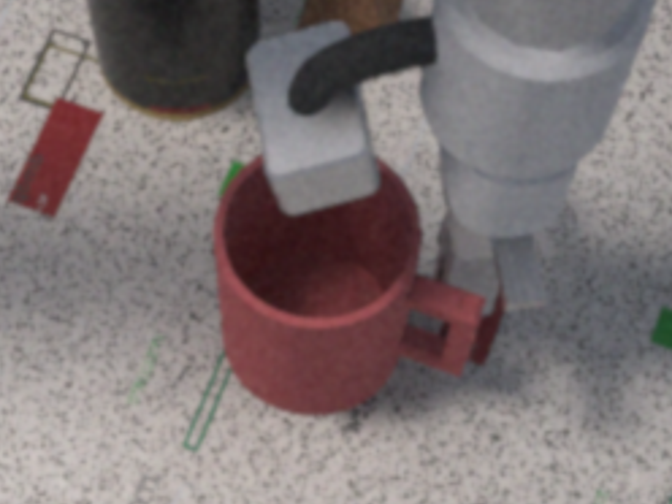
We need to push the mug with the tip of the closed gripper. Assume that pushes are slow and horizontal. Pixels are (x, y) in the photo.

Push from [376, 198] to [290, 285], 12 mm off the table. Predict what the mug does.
It slides, and turns counterclockwise by about 45° (seen from above).
